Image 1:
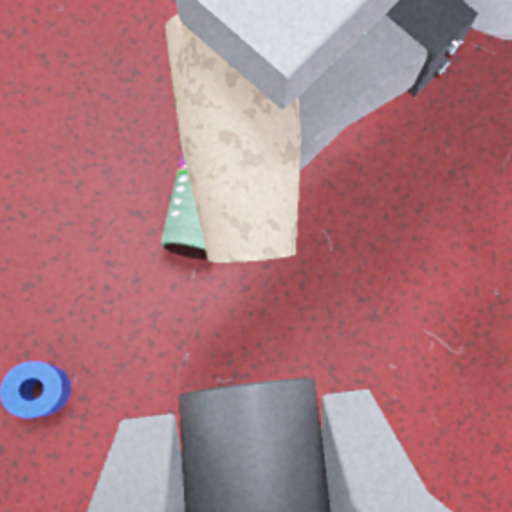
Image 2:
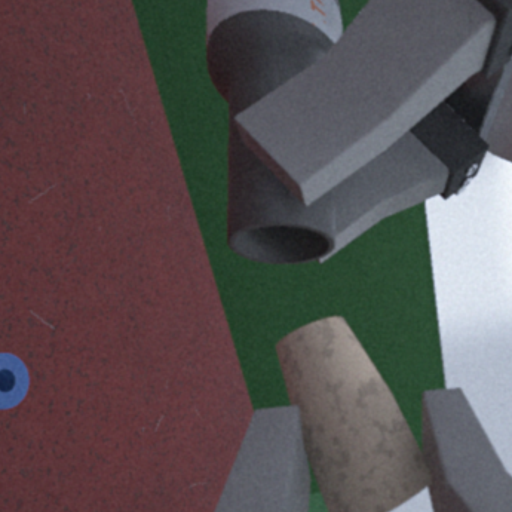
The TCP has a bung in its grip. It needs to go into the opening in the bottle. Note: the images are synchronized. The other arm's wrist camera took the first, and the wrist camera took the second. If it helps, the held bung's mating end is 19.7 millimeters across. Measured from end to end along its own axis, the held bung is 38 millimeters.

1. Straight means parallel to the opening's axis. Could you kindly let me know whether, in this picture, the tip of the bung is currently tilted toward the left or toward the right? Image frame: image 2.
The tip is tilted toward the left.

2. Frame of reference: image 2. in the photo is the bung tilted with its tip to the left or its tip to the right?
left

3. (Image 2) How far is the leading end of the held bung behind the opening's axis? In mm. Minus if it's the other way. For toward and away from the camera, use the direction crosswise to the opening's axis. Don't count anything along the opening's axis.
-3

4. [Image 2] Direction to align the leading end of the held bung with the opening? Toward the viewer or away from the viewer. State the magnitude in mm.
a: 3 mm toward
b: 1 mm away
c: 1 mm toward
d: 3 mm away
d
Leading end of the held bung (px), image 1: (252,256)
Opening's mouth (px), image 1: (248,386)
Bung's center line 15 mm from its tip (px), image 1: (244,168)
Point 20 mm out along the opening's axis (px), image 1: (238,274)
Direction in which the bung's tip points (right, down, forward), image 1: [0.07, 0.99, 0.13]
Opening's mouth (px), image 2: (283,245)
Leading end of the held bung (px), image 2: (310,333)
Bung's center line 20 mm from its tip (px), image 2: (349,420)
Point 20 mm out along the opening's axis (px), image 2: (286,331)
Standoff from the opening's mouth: 22 mm
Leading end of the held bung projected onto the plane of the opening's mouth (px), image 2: (306,239)
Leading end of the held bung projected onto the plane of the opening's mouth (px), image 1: (264,382)
